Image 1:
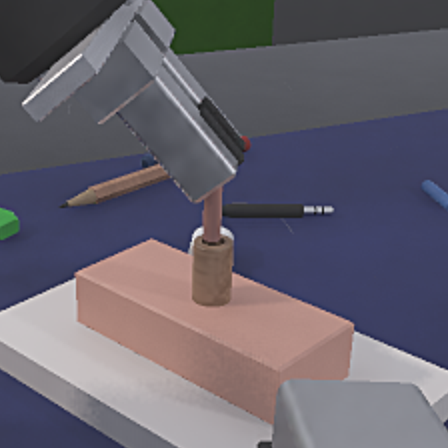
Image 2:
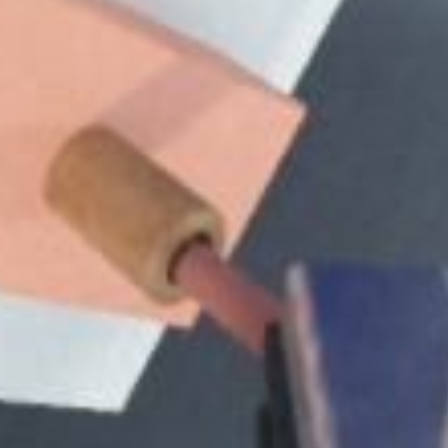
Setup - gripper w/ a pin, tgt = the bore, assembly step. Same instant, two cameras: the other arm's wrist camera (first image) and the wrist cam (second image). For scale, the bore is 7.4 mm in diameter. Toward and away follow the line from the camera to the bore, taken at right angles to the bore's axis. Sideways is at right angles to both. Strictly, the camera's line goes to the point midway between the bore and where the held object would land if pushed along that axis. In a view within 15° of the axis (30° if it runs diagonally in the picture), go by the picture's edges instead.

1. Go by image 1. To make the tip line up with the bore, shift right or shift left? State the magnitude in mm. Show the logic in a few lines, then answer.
Tip at [211, 240], bore at [213, 241]
Gap along the axis ≈ 0.1 mm
Pushed straight in, it lands at [211, 241]
Its miss has a component of 1.6 px left
Scale that way ≈ 3.15 px/mm
Offset = 1.6 / 3.15 = 0.5 mm
Answer: 0.5 mm right
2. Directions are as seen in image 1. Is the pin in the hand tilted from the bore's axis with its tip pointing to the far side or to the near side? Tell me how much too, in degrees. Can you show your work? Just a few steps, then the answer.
Tip at [211, 240]
10 mm back along its center line: [212, 211]
If it were straight, that would be at [212, 211]
The difference has a component of 0.0 px to the far side
At about 1.28 px/mm, that's 0.0 / 1.28 = 0.0 mm
Its back end leans asin(0.0 / 10) = 0° that way
Answer: 0°
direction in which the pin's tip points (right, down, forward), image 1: [0.01, 0.89, 0.46]
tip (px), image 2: [187, 261]
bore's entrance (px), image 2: [189, 258]
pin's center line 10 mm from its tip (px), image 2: [247, 311]
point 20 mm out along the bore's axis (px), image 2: [317, 364]
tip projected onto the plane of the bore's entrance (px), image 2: [186, 260]
